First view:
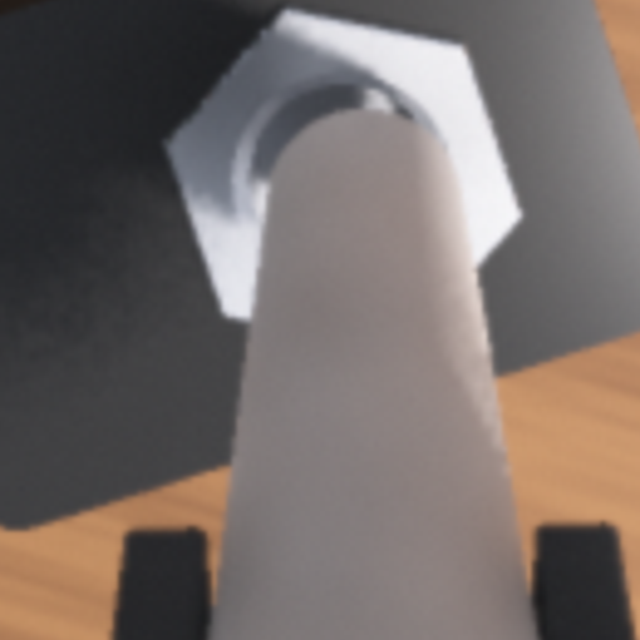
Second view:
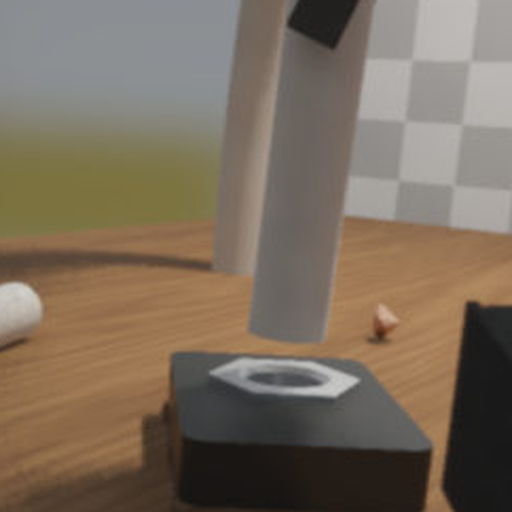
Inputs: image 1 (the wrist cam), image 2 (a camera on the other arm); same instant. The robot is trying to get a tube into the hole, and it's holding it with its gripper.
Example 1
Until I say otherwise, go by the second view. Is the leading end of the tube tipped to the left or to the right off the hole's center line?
Left
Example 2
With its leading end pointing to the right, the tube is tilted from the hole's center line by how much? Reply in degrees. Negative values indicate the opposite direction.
-2.5
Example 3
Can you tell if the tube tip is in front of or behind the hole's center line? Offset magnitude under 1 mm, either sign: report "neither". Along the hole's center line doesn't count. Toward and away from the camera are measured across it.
Behind
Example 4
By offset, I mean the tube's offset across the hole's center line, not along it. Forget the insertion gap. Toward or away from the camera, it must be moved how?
Toward the camera
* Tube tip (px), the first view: (364, 205)
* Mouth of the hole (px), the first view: (342, 182)
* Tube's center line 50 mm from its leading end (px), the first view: (368, 404)
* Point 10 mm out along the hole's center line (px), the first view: (341, 208)
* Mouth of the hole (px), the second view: (284, 375)
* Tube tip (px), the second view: (286, 334)
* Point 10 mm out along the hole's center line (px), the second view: (287, 343)
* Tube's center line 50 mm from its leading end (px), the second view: (309, 164)
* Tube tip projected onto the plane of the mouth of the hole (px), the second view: (282, 373)
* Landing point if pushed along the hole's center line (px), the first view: (364, 174)
